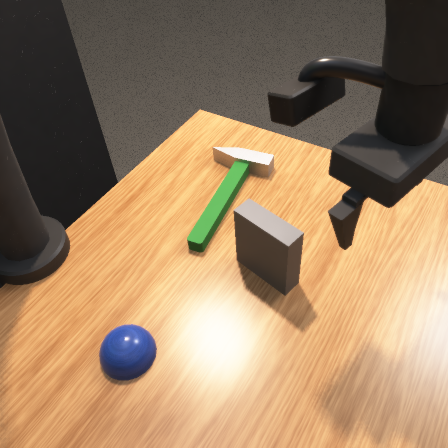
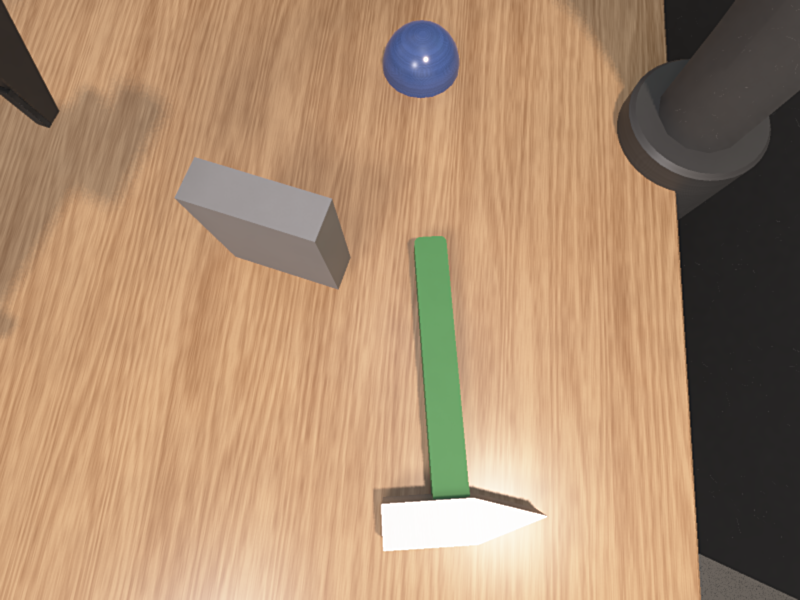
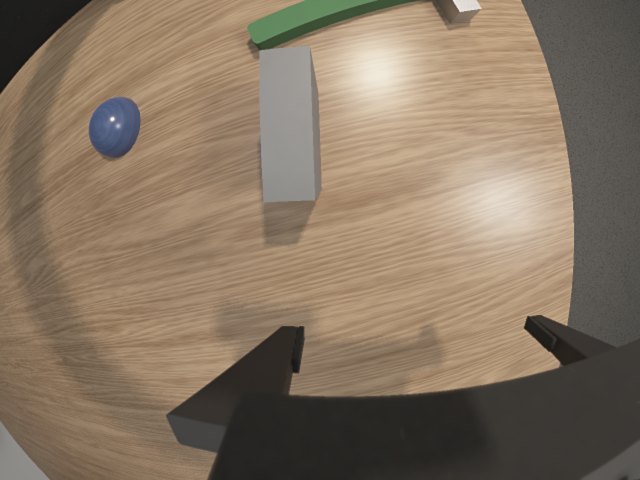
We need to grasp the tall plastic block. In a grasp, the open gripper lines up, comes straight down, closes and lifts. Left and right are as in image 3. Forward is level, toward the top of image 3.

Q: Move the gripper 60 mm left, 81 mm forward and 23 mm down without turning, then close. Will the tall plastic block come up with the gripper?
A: No

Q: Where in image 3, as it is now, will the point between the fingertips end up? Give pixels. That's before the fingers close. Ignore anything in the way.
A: [280, 122]

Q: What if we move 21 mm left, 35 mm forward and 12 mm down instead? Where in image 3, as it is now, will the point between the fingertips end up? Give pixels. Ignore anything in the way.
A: [379, 236]

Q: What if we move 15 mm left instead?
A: [392, 333]

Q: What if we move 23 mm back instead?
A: [419, 375]

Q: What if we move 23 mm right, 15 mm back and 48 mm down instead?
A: [437, 308]
